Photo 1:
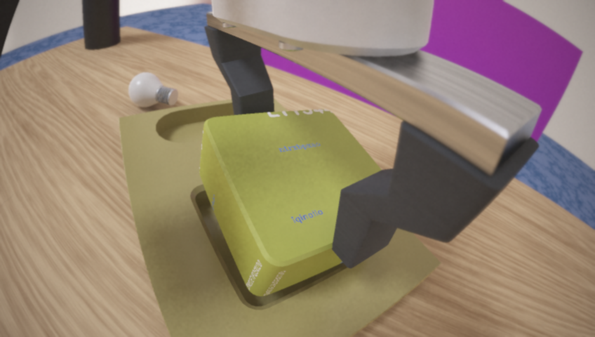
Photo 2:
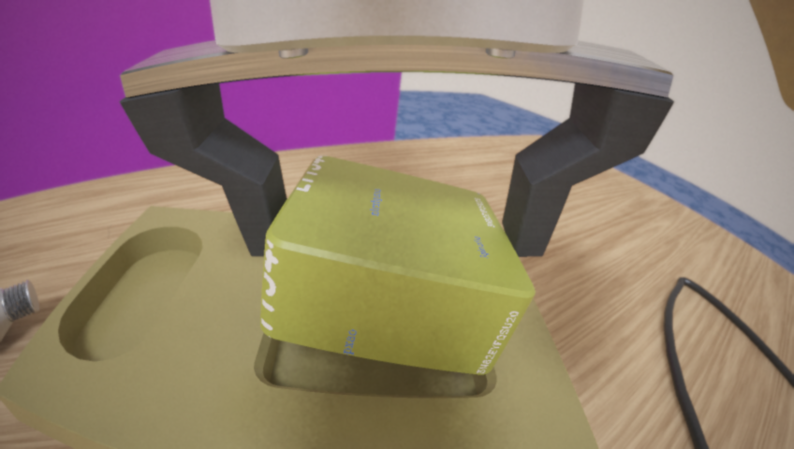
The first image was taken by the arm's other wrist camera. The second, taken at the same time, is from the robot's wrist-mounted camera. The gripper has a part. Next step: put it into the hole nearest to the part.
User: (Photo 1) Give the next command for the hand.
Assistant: Swing the part's tail end 7° to the left and 4° away from the viewer, pivoting on its bottom. Move the part 1.3 mm to the left. Then push it straight in.
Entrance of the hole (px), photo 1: (282, 219)
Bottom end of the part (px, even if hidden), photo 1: (288, 208)
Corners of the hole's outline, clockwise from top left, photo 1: (191, 190), (301, 162), (376, 245), (251, 309)
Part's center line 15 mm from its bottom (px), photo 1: (300, 184)
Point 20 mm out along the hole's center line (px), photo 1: (290, 184)
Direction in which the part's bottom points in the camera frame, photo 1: [-0.30, 0.67, 0.67]
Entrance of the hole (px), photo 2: (377, 309)
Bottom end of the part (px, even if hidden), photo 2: (382, 289)
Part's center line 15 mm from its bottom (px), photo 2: (395, 245)
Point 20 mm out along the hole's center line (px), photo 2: (383, 253)
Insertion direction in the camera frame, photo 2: [-0.11, 0.87, 0.49]
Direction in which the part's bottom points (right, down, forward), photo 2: [-0.25, 0.87, 0.43]
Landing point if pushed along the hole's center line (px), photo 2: (380, 307)
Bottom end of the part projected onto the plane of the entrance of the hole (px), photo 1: (285, 220)
